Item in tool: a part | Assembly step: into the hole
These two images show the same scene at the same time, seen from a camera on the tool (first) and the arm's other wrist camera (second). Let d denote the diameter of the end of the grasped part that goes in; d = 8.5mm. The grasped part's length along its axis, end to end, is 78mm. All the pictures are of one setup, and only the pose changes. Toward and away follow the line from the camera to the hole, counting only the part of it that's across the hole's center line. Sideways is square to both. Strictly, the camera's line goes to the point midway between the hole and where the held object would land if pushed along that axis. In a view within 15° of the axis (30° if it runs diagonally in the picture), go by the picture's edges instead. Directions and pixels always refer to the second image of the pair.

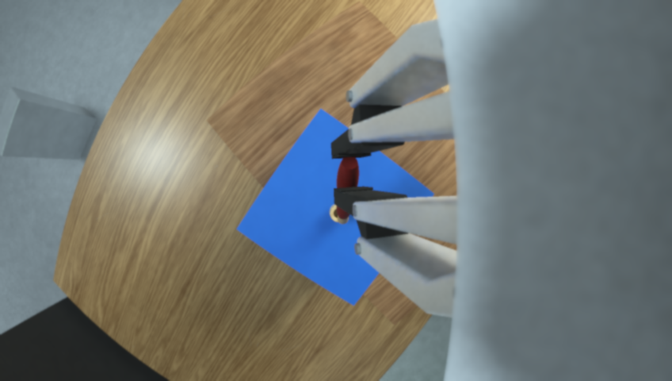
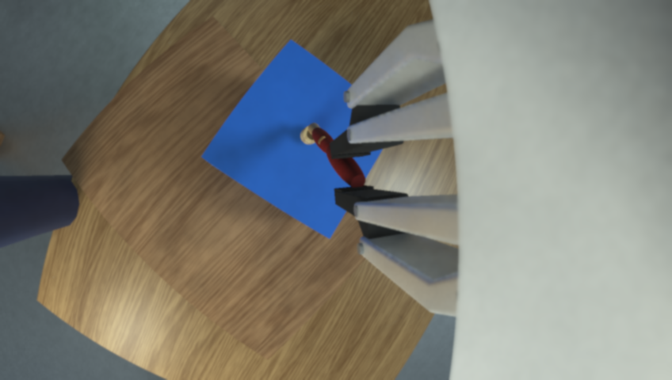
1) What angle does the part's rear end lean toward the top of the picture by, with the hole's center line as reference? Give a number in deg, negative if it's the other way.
-28
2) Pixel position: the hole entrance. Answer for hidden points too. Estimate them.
[312, 133]

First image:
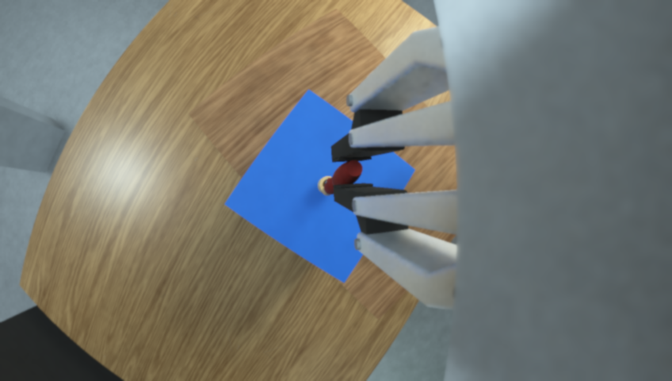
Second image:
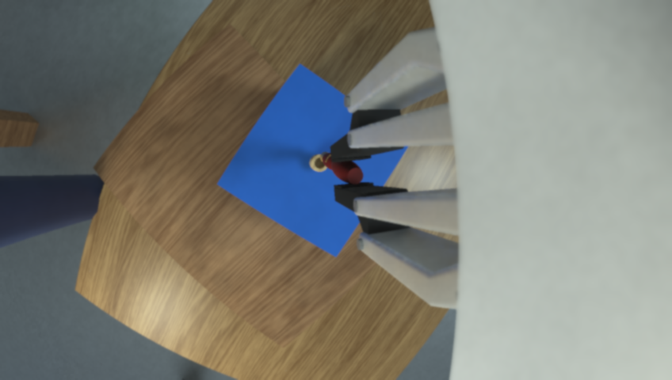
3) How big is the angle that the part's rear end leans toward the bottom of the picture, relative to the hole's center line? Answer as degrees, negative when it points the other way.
+6
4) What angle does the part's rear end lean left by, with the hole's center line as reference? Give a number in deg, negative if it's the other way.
0
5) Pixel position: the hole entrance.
[319, 163]
